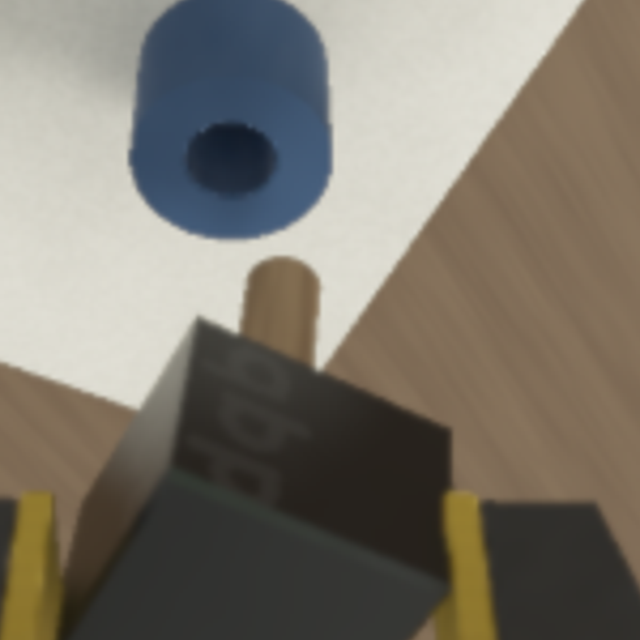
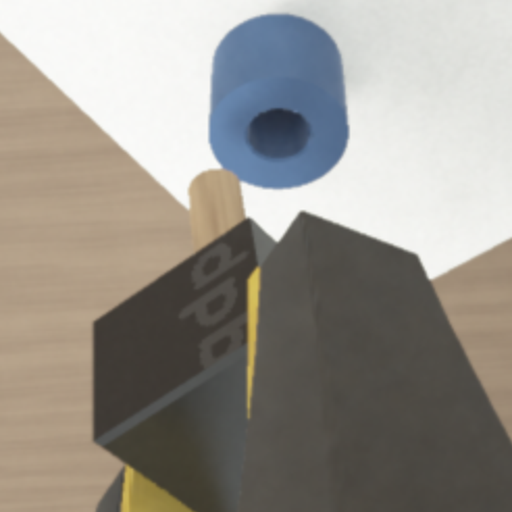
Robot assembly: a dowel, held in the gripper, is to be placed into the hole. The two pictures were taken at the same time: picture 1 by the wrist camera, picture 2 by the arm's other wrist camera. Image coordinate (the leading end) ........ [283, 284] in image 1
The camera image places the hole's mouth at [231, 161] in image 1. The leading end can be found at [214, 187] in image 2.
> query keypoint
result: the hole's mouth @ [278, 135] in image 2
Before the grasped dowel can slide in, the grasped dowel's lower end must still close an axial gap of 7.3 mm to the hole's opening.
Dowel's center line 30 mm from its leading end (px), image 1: [247, 590]
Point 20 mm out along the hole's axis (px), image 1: [226, 347]
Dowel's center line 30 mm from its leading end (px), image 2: [244, 415]
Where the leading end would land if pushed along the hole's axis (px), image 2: [216, 143]
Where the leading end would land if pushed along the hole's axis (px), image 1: [282, 220]
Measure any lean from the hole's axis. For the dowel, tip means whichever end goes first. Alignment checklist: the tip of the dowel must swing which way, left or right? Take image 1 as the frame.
left
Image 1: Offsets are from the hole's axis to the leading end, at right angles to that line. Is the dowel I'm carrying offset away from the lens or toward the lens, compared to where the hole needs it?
It's offset away from the lens.
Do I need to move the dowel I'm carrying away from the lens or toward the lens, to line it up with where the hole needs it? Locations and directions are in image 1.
I need to move it toward the lens.
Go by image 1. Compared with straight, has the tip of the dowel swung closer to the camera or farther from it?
farther
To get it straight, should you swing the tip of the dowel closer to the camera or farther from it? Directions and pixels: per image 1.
closer
